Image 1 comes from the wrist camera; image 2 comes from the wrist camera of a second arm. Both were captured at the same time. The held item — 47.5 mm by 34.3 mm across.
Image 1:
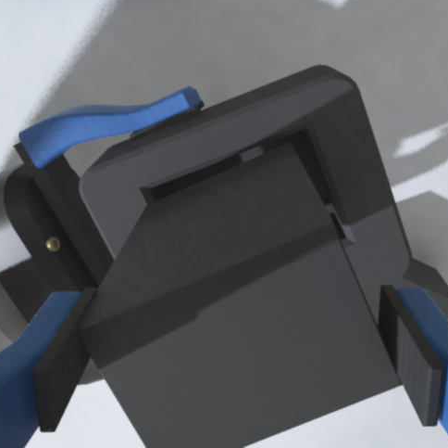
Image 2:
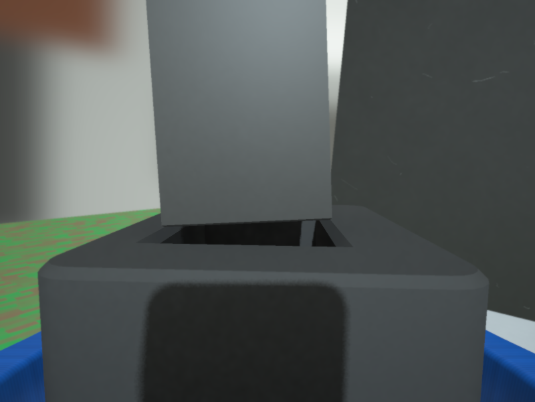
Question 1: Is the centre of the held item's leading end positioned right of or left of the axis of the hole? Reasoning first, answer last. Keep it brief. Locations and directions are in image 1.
Leading end at [241, 222], hole at [250, 216]
Gap along the axis ≈ 3.6 mm
Pushed straight in, it lands at [240, 218]
Its miss has a component of 9.2 px left
Scale that way ≈ 3.17 px/mm
Offset = 9.2 / 3.17 = 2.9 mm
Final answer: Left
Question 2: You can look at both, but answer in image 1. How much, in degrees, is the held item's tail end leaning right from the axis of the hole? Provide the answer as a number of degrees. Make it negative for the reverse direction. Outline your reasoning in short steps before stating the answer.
Leading end at [241, 222]
50 mm back along its center line: [242, 306]
If it were straight, that would be at [243, 317]
The difference has a component of 1.0 px left
At about 4.75 px/mm, that's 1.0 / 4.75 = 0.2 mm
Its tail end leans asin(0.2 / 50) = 0° that way
Final answer: 0
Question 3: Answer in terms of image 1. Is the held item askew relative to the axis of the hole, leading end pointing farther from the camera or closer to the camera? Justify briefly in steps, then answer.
If it were straight, the held item would be seen about 23° from end-on
It's seen about 20° from end-on
Its tail end leans 23 - 20 = 3° closer to the camera, so its leading end points farther from the camera
Final answer: Farther
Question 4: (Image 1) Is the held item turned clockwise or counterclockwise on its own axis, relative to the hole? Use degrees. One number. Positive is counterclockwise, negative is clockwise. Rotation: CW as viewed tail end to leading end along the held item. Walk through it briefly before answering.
Across its leading end, its midline runs from [171, 252] to [312, 192]
Matched to the hole, that would run from [170, 249] to [313, 195]
So it's rolled about 3° counterclockwise
Final answer: 3
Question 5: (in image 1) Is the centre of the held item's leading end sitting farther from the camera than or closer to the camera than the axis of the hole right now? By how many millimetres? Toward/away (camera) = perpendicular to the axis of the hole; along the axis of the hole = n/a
0.5 mm farther
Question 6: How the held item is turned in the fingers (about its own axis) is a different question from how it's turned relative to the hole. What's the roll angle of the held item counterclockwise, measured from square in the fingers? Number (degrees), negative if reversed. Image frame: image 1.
24
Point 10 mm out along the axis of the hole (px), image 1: [251, 229]
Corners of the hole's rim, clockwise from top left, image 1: [147, 190], [307, 129], [348, 240], [197, 295]
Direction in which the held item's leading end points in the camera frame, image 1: [-0.02, -0.24, 0.97]
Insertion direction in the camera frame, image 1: [-0.03, -0.29, 0.96]
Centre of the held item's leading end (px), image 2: [251, 210]
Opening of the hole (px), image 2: [254, 221]
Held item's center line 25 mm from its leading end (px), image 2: [247, 114]
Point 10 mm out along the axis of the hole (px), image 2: [254, 185]
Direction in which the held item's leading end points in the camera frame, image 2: [0.04, 1.00, 0.09]
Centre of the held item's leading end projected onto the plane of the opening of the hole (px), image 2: [251, 223]
